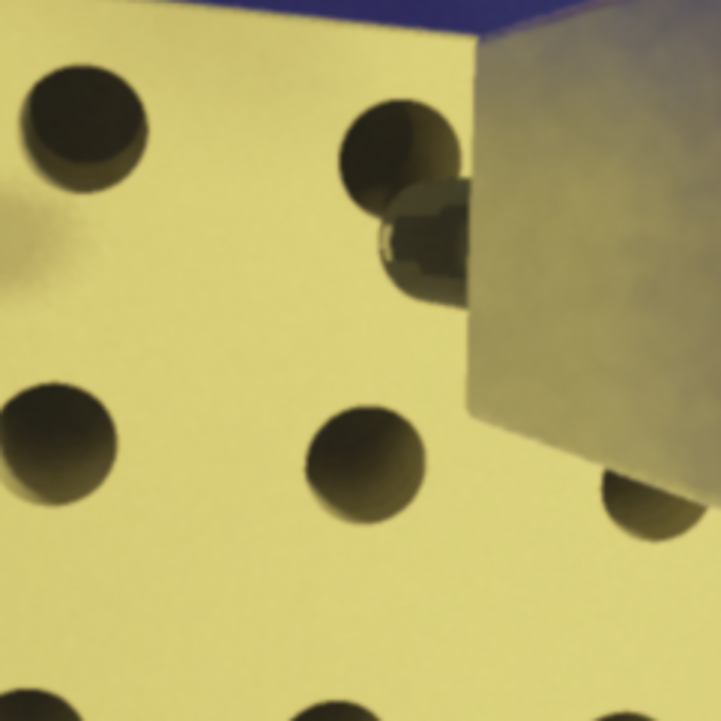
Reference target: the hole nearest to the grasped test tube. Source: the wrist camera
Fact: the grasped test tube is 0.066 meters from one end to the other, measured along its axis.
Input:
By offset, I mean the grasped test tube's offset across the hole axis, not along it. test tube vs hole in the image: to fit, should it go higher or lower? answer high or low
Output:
high
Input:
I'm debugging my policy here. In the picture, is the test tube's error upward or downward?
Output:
Downward
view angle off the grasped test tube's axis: 16.7°
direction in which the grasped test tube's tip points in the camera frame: [-0.28, 0.00, 0.96]
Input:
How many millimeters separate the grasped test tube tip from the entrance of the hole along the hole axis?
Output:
Unclear from nearly end-on: probably 12 to 30 mm. A look from the side would settle it.
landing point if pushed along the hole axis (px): (391, 205)
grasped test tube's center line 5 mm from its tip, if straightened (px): (446, 250)
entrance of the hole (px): (400, 161)
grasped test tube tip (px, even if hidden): (436, 241)
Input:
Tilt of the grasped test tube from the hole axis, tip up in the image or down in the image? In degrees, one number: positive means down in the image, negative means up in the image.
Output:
7.2
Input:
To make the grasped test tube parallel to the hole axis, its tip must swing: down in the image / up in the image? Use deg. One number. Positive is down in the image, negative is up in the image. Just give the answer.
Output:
-7.2
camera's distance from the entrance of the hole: 17.7 cm
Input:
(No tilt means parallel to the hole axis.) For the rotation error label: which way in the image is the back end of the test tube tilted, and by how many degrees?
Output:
Right, 6.3°
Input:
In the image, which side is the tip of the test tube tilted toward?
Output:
Left
